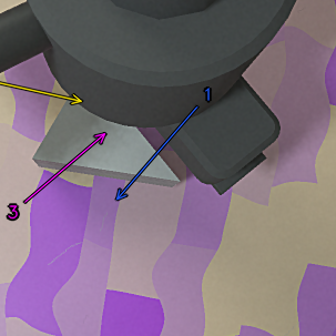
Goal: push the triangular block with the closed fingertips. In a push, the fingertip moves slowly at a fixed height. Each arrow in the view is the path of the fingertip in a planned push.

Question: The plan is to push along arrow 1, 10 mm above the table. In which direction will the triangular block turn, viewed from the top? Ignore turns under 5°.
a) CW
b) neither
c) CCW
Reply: a
